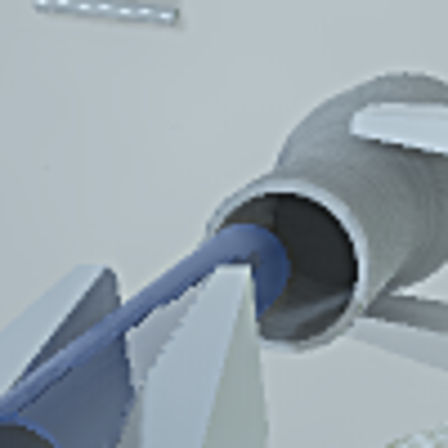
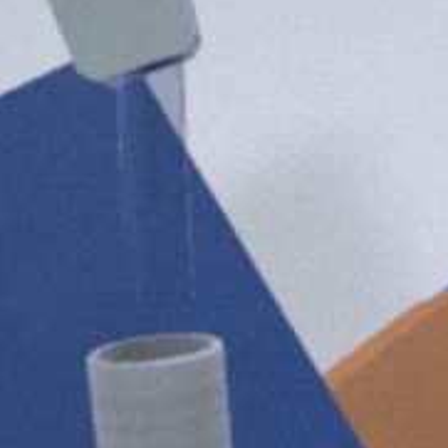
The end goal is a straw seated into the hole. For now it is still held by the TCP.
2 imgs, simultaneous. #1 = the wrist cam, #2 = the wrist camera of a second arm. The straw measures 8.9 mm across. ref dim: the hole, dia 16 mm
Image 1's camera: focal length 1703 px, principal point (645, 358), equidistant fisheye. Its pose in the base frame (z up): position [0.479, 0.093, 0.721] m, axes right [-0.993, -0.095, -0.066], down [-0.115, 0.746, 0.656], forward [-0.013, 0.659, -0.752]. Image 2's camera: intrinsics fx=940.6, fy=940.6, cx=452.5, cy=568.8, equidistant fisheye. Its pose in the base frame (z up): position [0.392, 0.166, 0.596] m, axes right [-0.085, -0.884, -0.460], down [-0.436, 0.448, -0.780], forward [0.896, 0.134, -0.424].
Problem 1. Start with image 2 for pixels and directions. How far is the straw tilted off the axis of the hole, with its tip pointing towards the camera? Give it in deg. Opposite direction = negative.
-3

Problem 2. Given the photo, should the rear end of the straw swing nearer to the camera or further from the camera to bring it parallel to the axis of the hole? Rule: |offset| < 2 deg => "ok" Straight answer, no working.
further

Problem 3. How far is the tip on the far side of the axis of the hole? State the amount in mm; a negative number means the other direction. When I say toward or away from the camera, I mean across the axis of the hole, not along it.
2

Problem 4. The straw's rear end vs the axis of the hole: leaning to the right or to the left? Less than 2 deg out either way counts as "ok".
ok

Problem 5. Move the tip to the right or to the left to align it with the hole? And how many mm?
2 mm left

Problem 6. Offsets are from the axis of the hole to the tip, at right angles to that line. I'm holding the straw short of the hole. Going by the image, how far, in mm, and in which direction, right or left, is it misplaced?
2 mm, right
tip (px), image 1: (245, 267)
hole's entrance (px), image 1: (282, 267)
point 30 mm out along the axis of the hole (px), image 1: (207, 332)
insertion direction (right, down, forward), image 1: [0.01, -0.24, 0.97]
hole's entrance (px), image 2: (154, 348)
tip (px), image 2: (161, 298)
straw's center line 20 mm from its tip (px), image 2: (153, 152)
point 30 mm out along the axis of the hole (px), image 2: (139, 125)
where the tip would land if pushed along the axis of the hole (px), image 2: (165, 343)
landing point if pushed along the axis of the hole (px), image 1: (260, 256)

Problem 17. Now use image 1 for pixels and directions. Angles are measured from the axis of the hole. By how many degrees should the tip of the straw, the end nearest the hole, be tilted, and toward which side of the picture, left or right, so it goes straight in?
3° to the right

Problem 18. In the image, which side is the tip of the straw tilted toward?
Left
